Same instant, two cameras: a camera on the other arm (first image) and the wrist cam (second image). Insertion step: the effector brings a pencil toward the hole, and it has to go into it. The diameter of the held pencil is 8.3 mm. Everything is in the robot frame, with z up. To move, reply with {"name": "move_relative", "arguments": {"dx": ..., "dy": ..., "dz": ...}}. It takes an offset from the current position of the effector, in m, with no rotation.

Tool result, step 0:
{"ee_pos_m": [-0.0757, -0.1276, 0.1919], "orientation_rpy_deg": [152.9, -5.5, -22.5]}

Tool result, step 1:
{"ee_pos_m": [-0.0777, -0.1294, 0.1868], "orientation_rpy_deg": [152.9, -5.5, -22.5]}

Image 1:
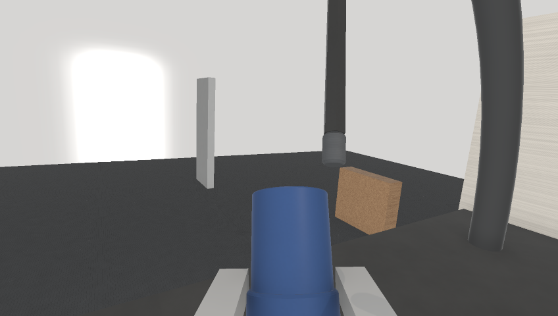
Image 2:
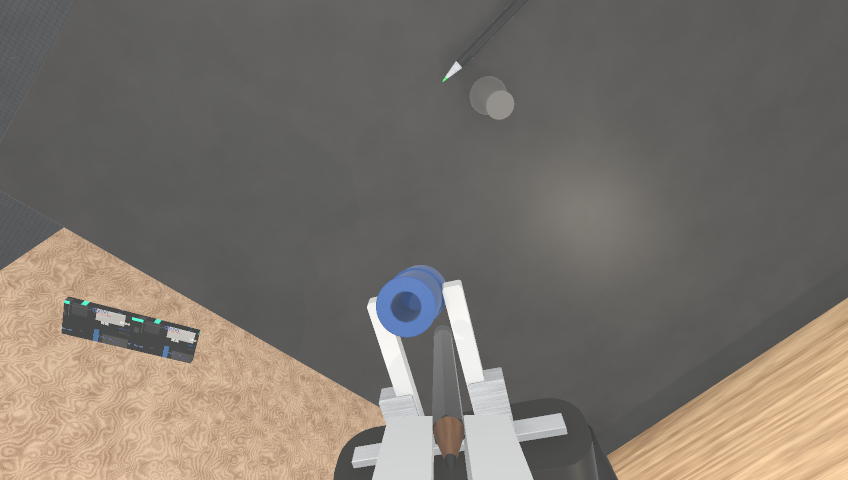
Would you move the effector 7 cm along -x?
{"name": "move_relative", "arguments": {"dx": -0.0700, "dy": 0.0000, "dz": 0.0000}}
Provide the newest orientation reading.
[152.9, -5.5, -22.5]
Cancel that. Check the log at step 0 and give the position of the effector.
[-0.0757, -0.1276, 0.1919]
